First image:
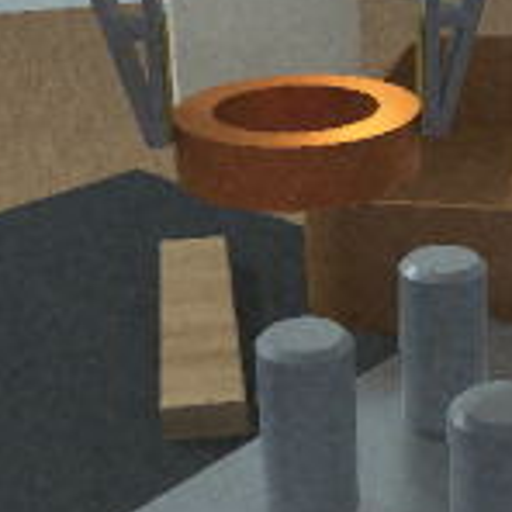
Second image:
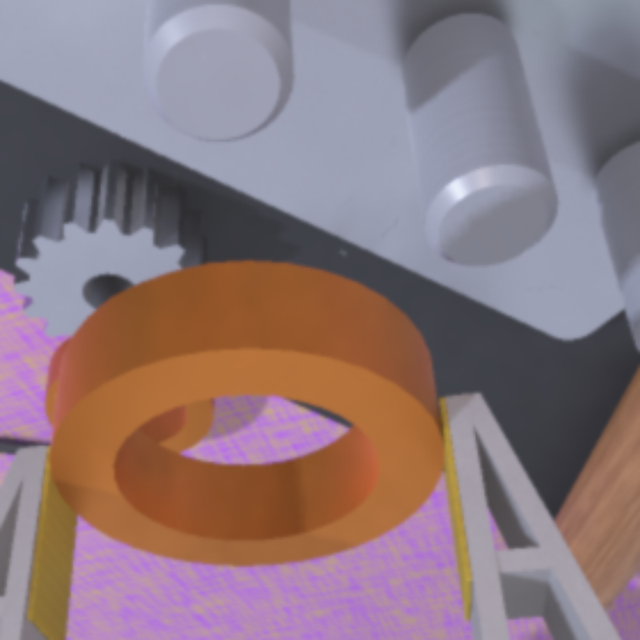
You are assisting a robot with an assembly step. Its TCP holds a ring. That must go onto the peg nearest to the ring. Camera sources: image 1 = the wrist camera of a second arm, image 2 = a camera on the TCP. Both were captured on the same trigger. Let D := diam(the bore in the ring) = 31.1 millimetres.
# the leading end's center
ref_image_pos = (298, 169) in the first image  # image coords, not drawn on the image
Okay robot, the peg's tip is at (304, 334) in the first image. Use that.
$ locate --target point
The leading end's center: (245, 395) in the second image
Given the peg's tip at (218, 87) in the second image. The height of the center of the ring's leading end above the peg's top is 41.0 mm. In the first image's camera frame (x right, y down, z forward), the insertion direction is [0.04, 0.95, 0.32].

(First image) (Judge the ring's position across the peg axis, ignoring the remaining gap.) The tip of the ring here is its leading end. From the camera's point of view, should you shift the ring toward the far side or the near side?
The far side
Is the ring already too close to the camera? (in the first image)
Yes
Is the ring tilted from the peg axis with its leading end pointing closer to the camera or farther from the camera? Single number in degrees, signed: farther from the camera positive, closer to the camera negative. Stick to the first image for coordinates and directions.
+0.1
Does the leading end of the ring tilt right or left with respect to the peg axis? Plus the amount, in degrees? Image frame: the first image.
Left, 0.1°
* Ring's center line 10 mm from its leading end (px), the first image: (296, 118)
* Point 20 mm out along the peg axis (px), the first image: (299, 244)
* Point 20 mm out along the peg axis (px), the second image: (217, 188)
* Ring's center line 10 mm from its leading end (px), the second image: (246, 462)
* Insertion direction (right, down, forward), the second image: [0.00, -0.85, 0.52]
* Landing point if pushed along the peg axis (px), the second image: (242, 172)
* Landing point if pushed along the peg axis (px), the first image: (307, 365)
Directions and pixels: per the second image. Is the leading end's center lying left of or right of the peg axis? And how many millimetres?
Right, 3 mm
